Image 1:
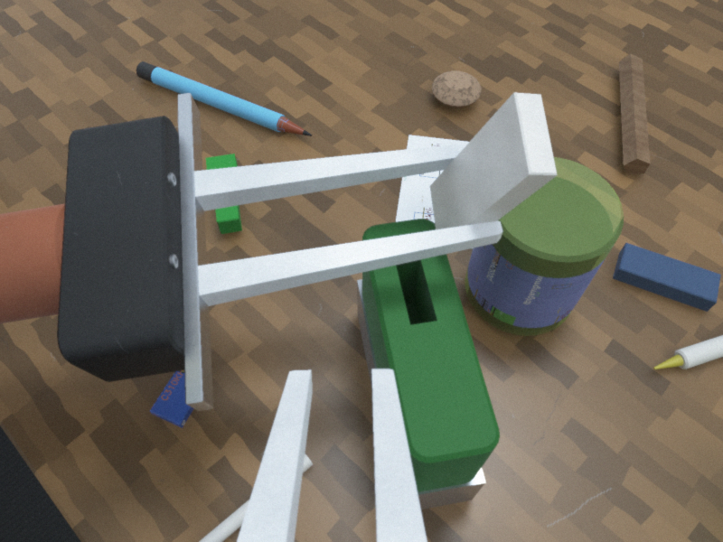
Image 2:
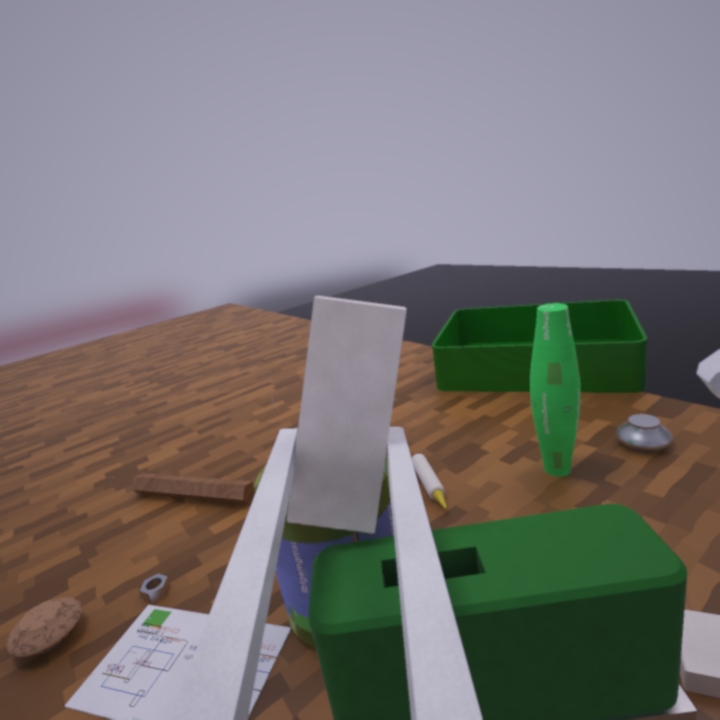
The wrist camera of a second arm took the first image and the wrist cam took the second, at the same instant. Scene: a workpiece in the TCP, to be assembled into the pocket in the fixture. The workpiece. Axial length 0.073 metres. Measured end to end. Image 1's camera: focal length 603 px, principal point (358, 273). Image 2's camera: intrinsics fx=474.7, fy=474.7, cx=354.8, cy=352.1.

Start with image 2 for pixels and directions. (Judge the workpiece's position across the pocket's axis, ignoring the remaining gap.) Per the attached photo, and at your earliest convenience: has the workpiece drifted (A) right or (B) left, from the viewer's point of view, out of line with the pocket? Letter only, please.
B
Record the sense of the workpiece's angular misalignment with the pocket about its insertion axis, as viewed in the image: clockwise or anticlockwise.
clockwise
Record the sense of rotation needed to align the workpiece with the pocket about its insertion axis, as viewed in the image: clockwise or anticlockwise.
anticlockwise
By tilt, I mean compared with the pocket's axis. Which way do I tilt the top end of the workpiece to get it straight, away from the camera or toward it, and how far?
Toward the camera, 12 degrees
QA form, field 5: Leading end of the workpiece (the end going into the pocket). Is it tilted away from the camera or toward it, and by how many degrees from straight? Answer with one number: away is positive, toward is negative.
-12°
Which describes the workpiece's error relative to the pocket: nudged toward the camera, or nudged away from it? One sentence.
It's nudged away from the camera.
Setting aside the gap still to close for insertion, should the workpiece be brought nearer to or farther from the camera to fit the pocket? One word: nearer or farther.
nearer
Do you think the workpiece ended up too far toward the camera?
No
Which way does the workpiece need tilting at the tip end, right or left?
Right
